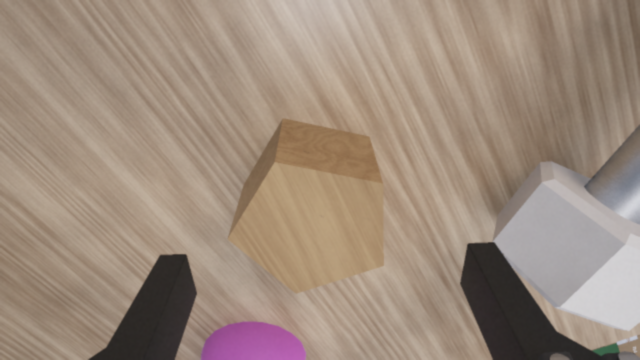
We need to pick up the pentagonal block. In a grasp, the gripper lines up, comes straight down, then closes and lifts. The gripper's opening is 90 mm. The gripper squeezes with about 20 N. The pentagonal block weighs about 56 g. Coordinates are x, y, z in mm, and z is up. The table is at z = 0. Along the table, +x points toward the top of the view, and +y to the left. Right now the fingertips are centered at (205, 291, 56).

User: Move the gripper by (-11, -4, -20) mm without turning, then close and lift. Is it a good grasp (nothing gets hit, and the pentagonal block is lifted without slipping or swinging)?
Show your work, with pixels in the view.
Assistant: Open fingertips: (219, 259) and (450, 250)
Their height above the table: 35 mm
Way in: clear.
The fingers overlap it by 3 mm from their tips.
Width at the pads: 49 mm
Once gripped, the pads press on it about 20° from head-on.
Weight: about 56 g
Center of mass: (313, 203), 14 mm horizontally from the middle of where it's gripped
The pads can hold that.
Answer: Yes.

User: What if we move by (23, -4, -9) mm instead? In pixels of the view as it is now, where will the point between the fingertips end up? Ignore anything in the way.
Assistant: (338, 196)

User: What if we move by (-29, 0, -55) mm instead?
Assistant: (323, 234)

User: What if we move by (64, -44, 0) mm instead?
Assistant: (503, 78)

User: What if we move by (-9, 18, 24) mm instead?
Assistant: (267, 353)

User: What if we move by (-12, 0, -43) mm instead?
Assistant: (324, 221)

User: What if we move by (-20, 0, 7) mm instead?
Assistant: (327, 328)

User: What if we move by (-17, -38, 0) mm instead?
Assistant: (433, 305)
